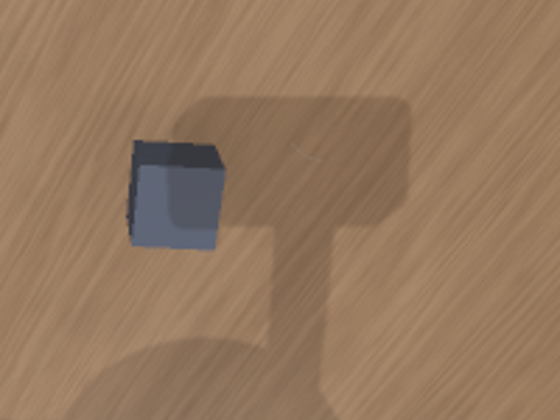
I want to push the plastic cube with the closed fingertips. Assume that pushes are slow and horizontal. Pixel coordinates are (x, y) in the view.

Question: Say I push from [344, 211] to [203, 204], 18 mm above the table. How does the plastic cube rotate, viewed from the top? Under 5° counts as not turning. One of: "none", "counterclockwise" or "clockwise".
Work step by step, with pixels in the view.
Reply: In the view, it goes mostly left.
The center of mass is at [173, 194]. Projected to the push's height, it's at [175, 202].
The push's line passes through the center of mass.
Pushing left, through the center of mass, slides it with almost no turn.
Answer: none
